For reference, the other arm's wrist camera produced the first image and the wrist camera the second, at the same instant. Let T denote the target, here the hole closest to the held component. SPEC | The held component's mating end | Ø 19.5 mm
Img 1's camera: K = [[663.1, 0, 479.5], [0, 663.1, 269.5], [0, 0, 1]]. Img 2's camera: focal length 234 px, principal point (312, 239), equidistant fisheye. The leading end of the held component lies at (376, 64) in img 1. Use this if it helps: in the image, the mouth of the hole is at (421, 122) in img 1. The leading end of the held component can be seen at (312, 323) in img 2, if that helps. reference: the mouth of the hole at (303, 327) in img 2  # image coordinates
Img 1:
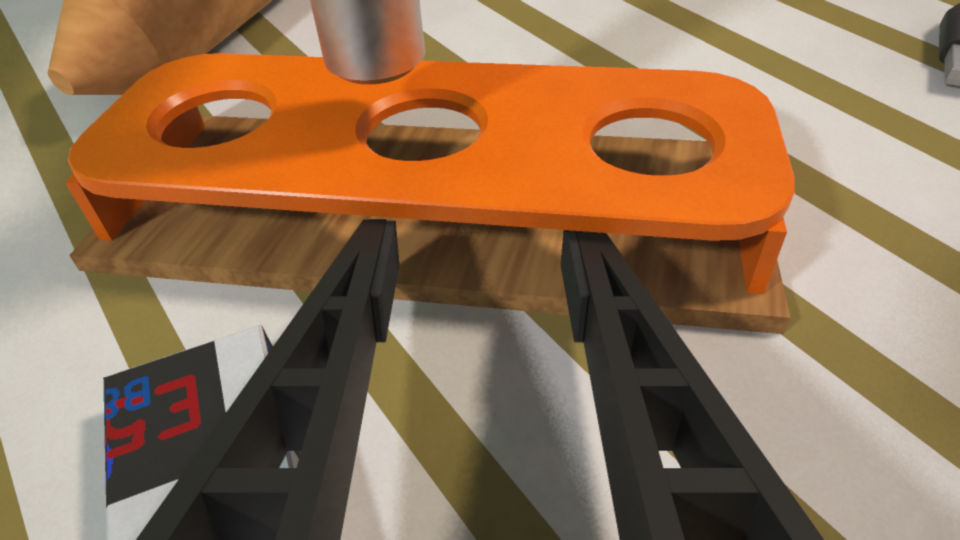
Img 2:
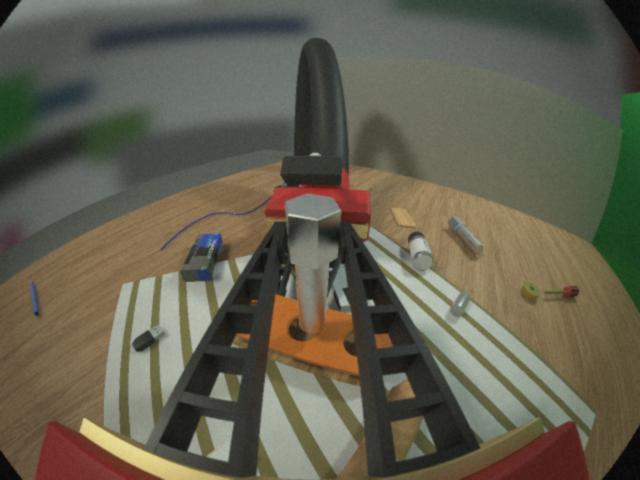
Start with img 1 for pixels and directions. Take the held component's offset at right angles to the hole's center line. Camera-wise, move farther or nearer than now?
Nearer
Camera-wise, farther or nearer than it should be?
Farther
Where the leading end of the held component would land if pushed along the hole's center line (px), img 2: (312, 332)
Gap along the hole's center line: 11.6 mm
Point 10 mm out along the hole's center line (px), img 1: (416, 77)
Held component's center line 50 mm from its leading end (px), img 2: (312, 276)
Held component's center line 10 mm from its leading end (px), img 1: (367, 14)
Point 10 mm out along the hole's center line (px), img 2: (302, 320)
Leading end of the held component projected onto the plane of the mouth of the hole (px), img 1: (385, 116)
